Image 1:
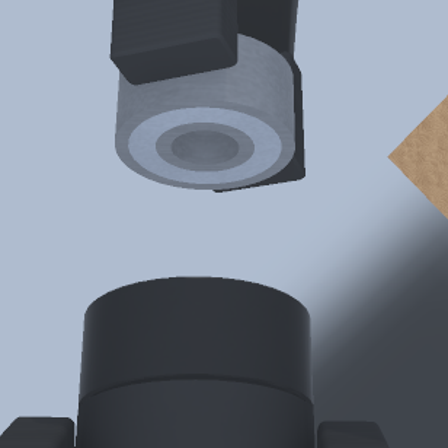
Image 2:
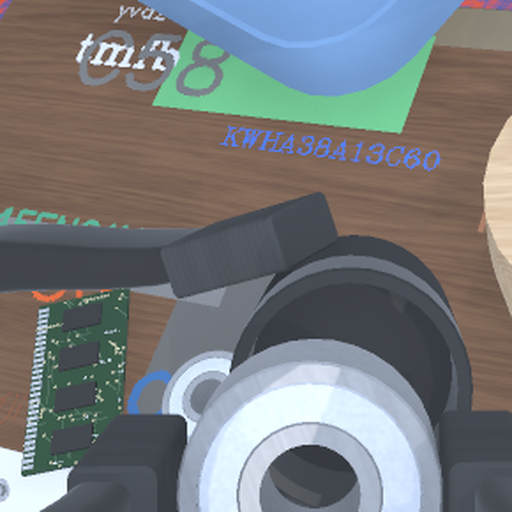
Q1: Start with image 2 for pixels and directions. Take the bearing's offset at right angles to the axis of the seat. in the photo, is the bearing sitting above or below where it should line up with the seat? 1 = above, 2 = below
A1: 2
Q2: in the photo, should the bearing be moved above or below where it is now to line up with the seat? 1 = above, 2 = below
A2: 1
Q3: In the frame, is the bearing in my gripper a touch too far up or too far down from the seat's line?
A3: down
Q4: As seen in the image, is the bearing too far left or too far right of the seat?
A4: Too far left
